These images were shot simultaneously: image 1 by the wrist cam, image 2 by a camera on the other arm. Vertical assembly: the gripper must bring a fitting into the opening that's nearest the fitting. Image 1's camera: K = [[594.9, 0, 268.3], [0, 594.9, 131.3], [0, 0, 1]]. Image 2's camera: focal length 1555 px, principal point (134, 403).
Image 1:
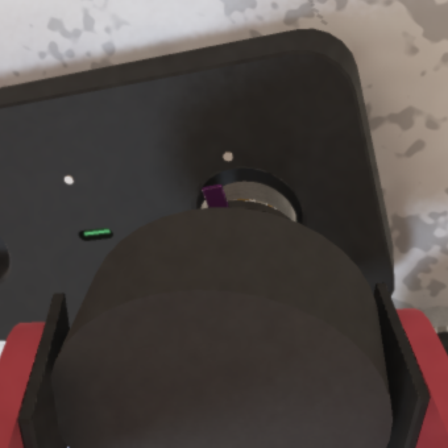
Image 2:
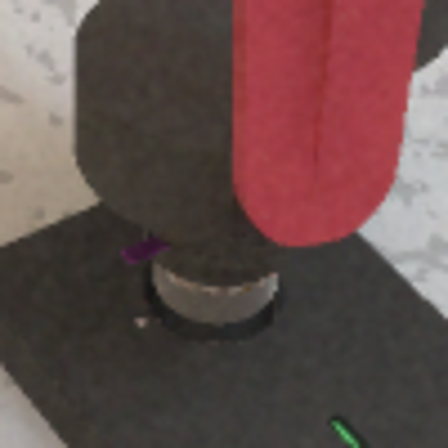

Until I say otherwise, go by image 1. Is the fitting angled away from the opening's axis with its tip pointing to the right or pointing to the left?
left

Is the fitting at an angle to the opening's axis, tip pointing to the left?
yes

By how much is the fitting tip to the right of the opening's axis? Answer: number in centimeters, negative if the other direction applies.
+0.03

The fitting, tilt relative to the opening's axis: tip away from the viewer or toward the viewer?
away

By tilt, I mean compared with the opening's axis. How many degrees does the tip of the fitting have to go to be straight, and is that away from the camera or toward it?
3°, toward the camera
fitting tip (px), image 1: (248, 220)
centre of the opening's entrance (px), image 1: (248, 216)
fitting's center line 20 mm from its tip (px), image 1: (238, 284)
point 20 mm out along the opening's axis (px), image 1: (229, 279)
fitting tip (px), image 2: (214, 283)
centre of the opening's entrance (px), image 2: (212, 288)
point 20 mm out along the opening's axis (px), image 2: (227, 208)
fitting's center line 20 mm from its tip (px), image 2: (222, 195)
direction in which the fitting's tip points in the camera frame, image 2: [-0.03, 0.68, 0.73]
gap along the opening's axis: 0.11 cm
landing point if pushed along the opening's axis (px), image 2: (213, 287)
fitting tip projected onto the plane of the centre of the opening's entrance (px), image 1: (248, 217)

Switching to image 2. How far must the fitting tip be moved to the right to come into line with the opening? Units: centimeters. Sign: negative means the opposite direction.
-0.02
